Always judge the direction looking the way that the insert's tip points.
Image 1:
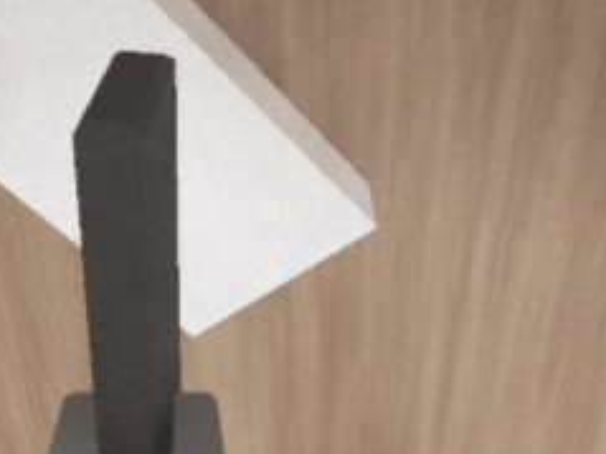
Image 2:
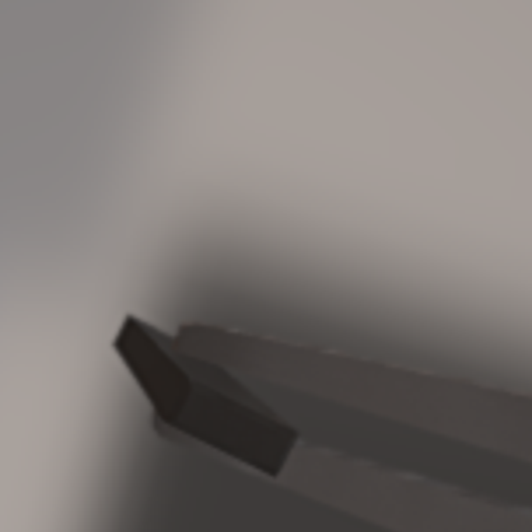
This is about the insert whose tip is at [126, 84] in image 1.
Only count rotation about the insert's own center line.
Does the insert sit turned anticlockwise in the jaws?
Yes

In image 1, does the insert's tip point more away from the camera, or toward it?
Toward

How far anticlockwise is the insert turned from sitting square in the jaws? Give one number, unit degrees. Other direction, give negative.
9.7
